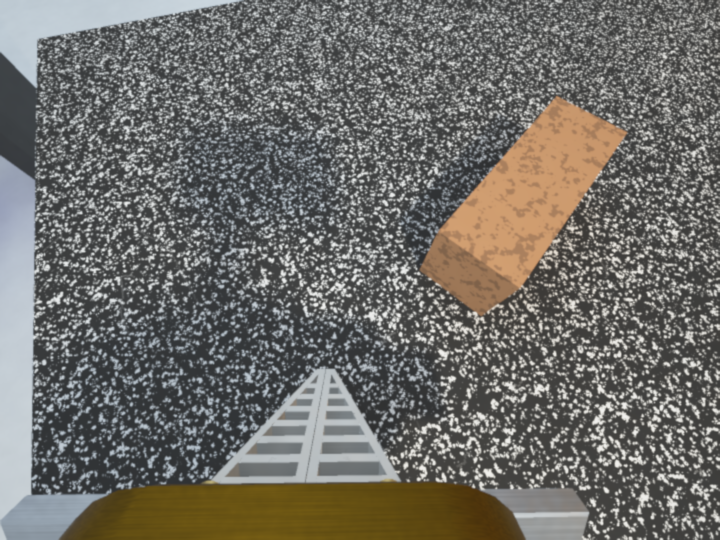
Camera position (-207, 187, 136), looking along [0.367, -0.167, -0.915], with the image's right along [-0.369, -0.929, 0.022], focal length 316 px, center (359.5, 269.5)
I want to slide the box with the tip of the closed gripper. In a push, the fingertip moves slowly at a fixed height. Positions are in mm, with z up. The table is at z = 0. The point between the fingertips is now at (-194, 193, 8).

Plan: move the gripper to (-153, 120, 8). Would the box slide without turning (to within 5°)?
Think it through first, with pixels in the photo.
The push goes from (326, 381) to (446, 234).
In the photo, it goes mostly up.
The center of mass is at (519, 203). Projected to the push's height, it's at (510, 215).
The push's line passes left of the center of mass.
Pushing up, left of the center of mass, turns it clockwise.
Answer: No

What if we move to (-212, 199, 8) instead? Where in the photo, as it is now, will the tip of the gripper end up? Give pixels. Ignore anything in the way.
(326, 437)
